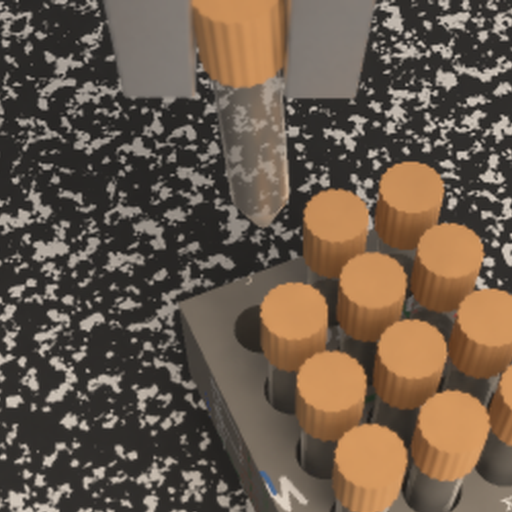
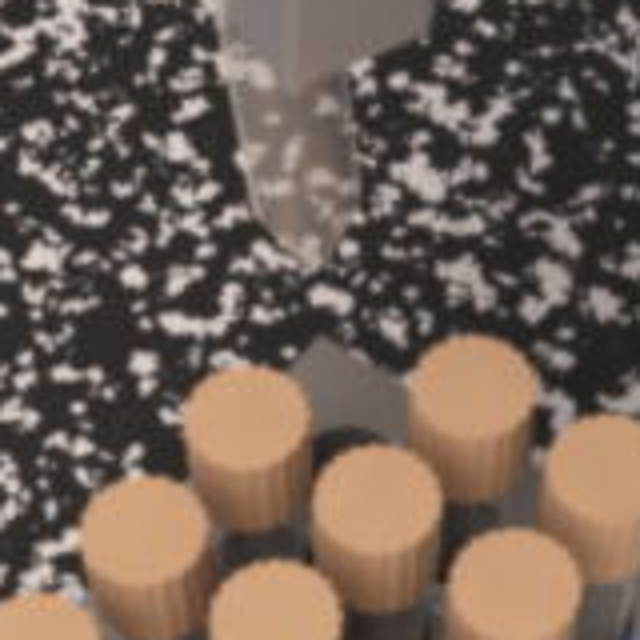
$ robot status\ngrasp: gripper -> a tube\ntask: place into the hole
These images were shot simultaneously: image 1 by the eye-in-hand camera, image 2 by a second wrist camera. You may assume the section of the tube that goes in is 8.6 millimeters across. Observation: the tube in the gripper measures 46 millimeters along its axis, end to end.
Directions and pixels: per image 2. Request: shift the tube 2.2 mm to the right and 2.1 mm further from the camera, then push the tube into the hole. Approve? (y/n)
No. Swing the tube's upper end 4° to the right, pivoting on its tip. Then make that move, and guide it straight in.
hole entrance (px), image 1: x=262, y=328
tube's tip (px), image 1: x=263, y=221
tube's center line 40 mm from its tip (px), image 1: x=240, y=26
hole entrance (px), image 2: x=346, y=470
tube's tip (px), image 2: x=315, y=258
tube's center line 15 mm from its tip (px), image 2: x=295, y=128
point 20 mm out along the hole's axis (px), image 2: x=344, y=349
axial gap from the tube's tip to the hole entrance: 35.6 mm
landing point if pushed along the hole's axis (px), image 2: x=324, y=489
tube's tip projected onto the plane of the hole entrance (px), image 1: x=266, y=342
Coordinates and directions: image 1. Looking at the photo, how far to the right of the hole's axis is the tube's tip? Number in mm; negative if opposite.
0.8
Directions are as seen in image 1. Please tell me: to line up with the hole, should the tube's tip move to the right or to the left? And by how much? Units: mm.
left, 0.8 mm
